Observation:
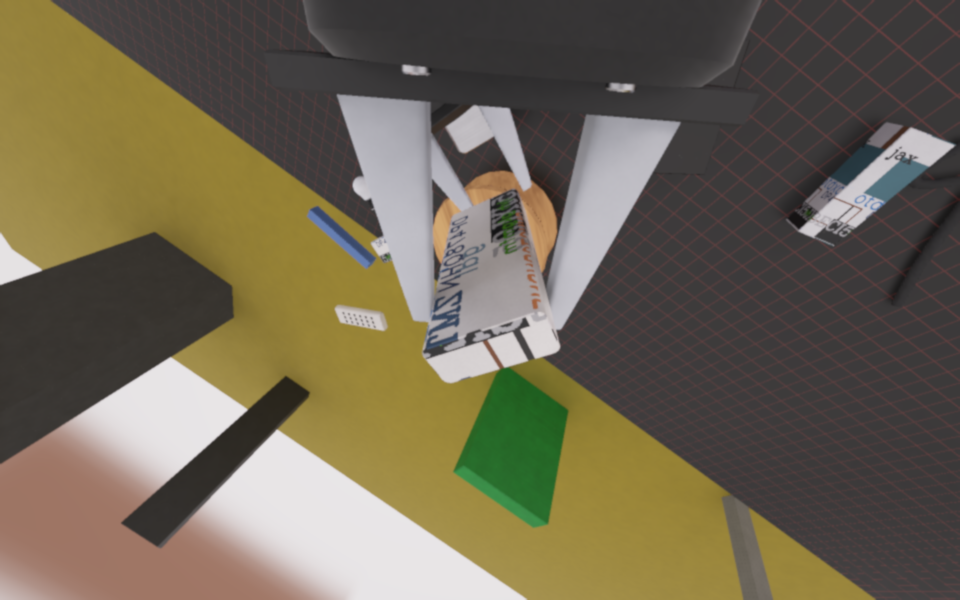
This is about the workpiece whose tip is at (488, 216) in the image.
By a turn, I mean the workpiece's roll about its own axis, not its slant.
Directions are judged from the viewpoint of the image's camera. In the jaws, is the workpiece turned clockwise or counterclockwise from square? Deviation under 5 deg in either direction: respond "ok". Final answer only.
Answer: counterclockwise

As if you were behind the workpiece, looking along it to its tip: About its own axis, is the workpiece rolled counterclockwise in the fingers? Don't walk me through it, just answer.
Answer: yes

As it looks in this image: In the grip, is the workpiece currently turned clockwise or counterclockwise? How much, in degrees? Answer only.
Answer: counterclockwise, 28.7 deg

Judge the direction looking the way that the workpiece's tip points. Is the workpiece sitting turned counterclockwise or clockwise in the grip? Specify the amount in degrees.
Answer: counterclockwise, 28.7 deg
